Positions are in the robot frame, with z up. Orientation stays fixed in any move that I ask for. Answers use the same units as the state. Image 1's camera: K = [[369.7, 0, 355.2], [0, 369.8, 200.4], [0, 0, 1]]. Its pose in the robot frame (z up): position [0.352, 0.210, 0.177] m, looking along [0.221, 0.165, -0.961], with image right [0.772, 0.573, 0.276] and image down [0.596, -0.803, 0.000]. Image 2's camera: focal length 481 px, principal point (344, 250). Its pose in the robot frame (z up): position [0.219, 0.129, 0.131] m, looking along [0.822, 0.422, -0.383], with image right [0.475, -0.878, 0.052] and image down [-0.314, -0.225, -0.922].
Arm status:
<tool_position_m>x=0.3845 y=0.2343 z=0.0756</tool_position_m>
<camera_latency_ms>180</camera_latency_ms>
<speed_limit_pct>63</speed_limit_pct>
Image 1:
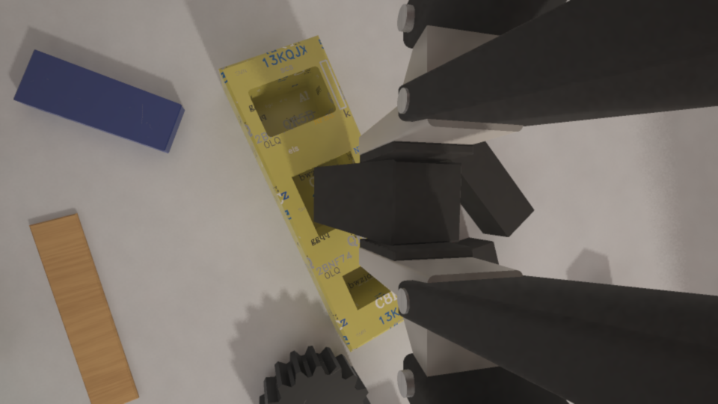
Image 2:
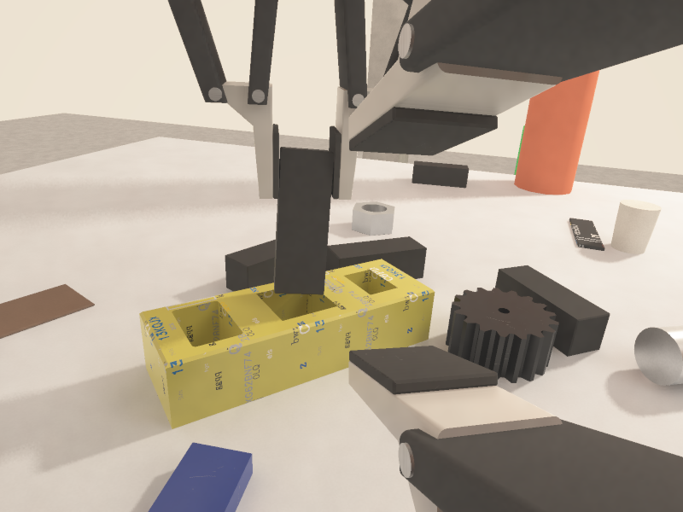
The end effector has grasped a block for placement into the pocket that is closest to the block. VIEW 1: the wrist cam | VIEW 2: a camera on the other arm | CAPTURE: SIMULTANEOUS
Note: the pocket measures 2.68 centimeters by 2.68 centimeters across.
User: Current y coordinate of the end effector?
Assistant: 0.2343 m
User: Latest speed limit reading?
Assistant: 63%
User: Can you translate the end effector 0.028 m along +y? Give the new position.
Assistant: x=0.3845 y=0.2623 z=0.0756
